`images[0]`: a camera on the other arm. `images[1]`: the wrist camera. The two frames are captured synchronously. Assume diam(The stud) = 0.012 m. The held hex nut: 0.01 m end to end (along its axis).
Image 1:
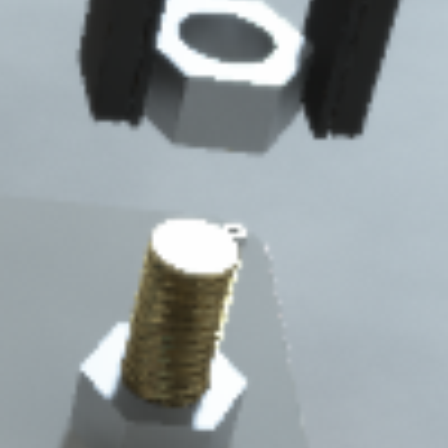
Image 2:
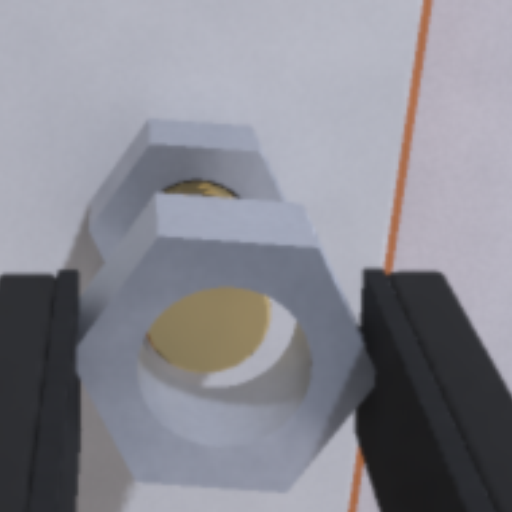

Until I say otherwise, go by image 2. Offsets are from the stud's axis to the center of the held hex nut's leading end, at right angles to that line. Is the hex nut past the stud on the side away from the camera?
No
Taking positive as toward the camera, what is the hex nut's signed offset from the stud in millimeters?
+6.7 mm
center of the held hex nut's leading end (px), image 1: (210, 107)
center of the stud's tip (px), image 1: (195, 245)
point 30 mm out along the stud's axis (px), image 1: (244, 41)
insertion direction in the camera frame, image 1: [-0.19, 0.82, 0.54]
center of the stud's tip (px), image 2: (206, 316)
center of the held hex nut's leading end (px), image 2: (216, 314)
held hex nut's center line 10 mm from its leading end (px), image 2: (224, 367)
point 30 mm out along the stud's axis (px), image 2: (227, 477)
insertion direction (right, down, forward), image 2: [0.01, -0.35, 0.94]
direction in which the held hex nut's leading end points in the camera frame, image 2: [0.01, -0.35, 0.94]
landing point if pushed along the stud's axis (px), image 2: (206, 244)
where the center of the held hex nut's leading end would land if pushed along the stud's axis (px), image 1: (185, 213)
